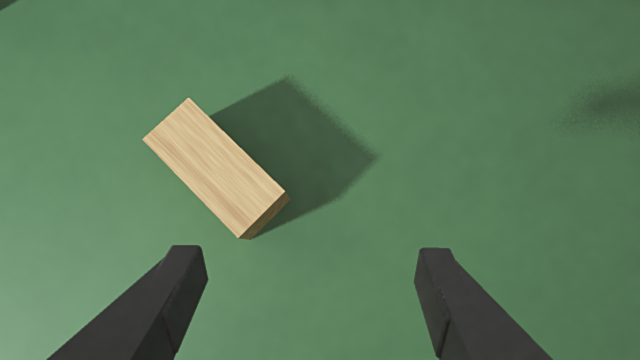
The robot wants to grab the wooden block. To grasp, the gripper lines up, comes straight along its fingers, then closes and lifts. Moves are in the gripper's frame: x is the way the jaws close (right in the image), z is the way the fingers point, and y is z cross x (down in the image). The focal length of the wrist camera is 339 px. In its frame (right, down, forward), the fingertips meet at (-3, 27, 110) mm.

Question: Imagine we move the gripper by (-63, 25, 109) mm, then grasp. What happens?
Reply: A finger hits the wooden block on the way in.
